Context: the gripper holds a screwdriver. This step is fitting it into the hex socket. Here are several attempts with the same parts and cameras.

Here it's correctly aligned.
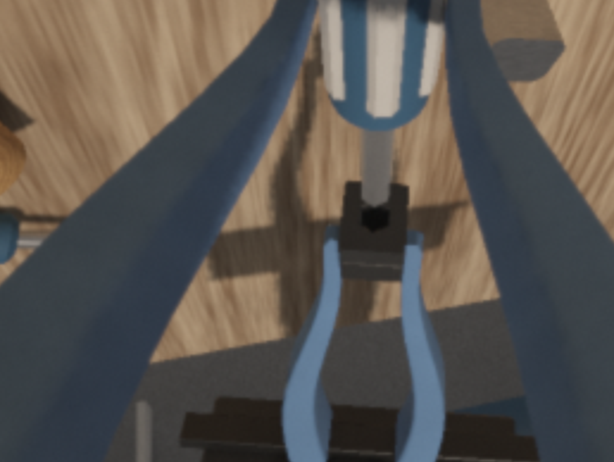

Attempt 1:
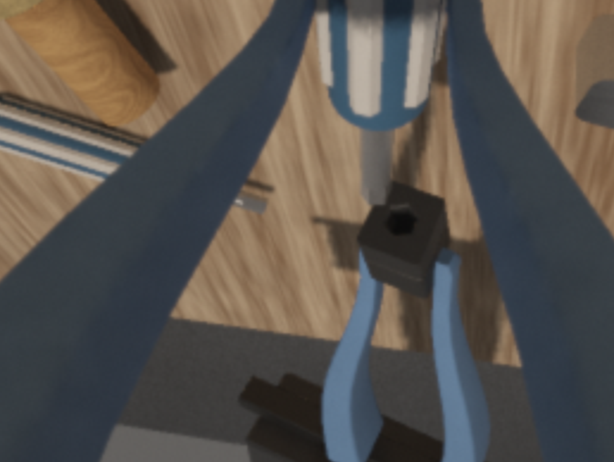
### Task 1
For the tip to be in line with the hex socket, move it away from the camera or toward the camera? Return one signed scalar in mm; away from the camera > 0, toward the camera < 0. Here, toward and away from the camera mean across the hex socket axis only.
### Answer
-4
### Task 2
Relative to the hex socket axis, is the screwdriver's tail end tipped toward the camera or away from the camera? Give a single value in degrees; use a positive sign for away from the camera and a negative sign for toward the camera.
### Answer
-5.5
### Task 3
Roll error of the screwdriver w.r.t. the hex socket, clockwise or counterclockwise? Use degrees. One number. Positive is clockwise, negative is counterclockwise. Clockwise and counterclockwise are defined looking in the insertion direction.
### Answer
-0.1
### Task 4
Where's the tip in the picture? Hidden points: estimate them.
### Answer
(375, 192)
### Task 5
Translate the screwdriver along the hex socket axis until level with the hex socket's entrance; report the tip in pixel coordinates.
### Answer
(381, 211)

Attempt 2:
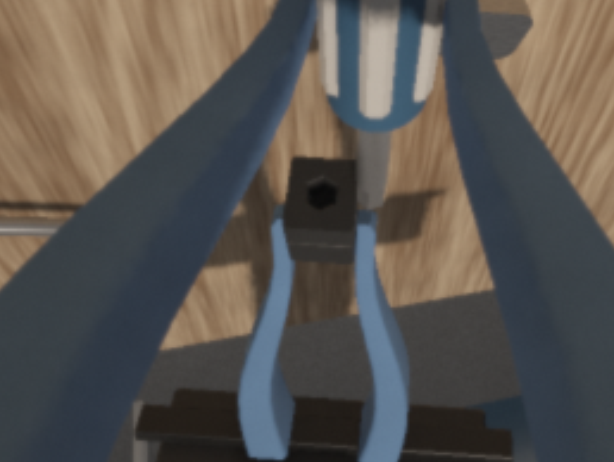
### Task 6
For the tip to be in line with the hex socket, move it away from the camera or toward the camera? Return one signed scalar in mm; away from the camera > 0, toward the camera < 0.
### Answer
+2
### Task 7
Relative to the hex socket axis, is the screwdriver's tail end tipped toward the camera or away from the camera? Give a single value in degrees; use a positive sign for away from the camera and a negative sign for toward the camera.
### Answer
+0.6
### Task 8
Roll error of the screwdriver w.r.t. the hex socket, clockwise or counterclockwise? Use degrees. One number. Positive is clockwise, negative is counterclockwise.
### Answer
+7.0
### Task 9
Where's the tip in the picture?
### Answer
(371, 196)
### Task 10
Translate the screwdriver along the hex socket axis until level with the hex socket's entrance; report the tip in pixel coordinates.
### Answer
(371, 199)
